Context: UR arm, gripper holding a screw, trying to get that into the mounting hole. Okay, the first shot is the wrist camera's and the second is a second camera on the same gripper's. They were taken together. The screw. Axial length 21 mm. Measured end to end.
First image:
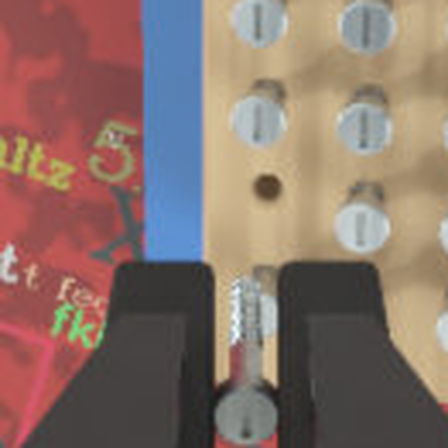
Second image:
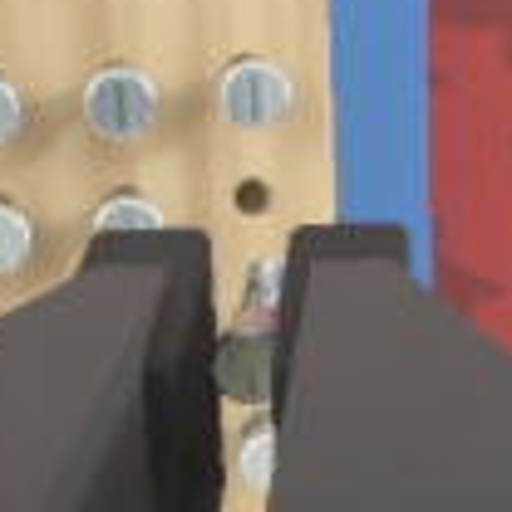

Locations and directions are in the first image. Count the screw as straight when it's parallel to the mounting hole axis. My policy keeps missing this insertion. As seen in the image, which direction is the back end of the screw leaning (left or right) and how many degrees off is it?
Right, 8.4 degrees
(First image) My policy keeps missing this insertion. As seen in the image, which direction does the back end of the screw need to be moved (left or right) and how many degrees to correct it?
Left, 8.4 degrees
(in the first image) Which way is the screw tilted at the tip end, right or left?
Left
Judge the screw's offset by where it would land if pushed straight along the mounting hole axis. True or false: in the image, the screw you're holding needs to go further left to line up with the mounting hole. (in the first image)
True
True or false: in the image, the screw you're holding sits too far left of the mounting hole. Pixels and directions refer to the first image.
False
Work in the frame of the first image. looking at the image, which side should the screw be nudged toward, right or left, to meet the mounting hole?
left
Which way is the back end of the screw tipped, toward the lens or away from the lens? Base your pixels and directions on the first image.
Toward the lens
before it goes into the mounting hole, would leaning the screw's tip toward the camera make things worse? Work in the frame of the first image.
no
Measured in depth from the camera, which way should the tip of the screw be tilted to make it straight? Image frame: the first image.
Toward the camera
